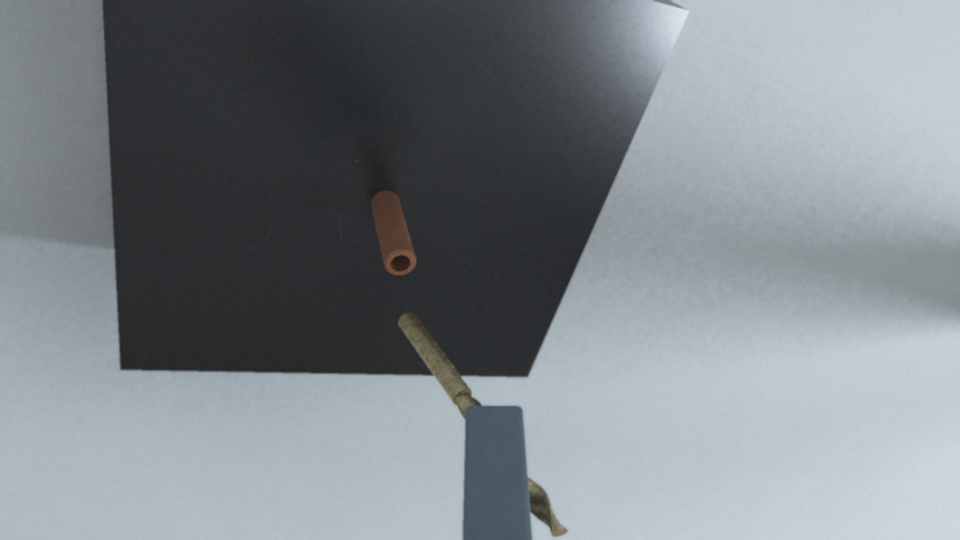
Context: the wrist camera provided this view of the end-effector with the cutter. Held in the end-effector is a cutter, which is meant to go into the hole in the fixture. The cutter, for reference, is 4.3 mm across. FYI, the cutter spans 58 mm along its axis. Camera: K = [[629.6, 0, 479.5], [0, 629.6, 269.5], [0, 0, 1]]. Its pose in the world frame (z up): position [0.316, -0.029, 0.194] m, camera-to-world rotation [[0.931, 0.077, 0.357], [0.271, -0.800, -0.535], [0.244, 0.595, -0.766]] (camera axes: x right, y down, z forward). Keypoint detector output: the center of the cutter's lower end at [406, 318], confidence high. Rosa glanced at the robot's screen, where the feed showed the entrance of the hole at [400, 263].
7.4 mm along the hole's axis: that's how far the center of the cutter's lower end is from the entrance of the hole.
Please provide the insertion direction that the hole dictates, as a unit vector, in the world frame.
[0.00, 0.00, -1.00]

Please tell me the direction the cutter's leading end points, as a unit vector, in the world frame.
[-0.28, -0.05, -0.96]

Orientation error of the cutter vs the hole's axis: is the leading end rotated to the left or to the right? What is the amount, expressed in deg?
left, 16°

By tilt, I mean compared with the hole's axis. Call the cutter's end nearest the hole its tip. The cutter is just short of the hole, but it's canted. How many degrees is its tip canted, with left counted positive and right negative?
+16°

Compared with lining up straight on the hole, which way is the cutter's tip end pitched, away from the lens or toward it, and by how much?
Toward the lens, 4°

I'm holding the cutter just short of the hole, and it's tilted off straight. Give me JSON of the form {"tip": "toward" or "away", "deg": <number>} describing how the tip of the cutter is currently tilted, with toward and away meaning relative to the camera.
{"tip": "toward", "deg": 4}

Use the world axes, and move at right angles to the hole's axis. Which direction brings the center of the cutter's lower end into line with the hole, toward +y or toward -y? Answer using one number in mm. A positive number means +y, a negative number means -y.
10

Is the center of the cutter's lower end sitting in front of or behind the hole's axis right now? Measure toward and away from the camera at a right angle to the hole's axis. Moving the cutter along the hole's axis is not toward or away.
behind

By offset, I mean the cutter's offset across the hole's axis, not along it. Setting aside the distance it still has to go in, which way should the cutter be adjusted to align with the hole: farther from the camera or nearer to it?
Nearer

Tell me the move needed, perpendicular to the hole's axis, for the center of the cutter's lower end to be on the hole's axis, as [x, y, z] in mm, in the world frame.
[-2.2, 9.7, 0.0]
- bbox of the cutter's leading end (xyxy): [399, 312, 413, 324]
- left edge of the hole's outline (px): [390, 265]
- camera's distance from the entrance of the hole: 14.1 cm
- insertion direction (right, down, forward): [-0.24, -0.59, 0.77]
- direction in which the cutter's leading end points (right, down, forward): [-0.51, -0.55, 0.66]
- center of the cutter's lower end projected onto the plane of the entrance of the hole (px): [401, 297]
